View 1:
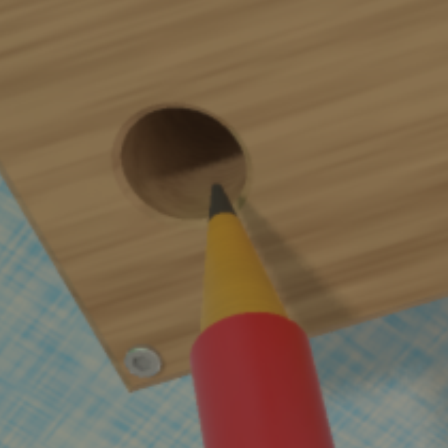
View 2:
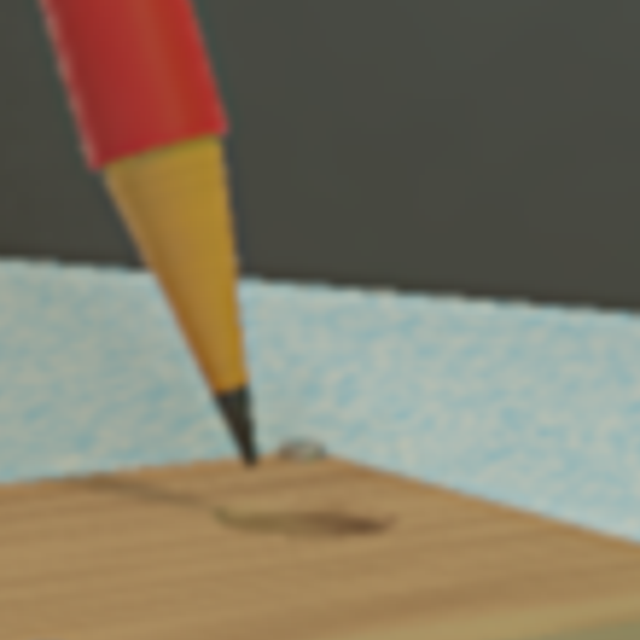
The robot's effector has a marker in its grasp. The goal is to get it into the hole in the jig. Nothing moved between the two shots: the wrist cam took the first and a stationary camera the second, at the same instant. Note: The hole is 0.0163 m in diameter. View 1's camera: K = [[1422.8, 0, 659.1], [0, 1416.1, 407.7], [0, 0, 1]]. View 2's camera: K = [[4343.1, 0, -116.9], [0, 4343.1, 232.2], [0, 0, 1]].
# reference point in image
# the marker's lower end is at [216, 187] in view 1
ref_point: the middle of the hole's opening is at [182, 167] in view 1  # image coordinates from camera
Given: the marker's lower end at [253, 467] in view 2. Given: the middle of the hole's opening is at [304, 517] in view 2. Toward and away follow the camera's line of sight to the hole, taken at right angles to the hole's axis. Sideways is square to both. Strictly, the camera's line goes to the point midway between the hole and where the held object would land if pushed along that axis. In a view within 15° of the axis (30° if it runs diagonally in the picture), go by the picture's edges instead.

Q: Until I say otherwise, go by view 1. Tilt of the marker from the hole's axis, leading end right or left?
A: Left
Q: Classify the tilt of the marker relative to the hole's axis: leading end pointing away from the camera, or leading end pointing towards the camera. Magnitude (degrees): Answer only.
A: Towards, 8°
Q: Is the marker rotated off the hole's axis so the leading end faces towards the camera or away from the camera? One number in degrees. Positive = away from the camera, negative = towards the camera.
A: -8
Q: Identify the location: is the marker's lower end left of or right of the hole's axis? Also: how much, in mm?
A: Right, 4.9 mm
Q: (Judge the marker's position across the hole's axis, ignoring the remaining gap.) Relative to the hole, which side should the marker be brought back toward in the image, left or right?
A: Left
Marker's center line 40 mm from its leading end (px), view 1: [260, 403]
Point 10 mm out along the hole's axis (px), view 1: [169, 198]
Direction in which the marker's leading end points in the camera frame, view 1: [-0.32, -0.72, 0.62]
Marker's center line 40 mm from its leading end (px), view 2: [136, 74]
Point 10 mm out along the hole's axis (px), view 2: [306, 417]
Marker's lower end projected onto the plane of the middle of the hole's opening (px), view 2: [252, 518]
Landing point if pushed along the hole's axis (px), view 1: [222, 172]
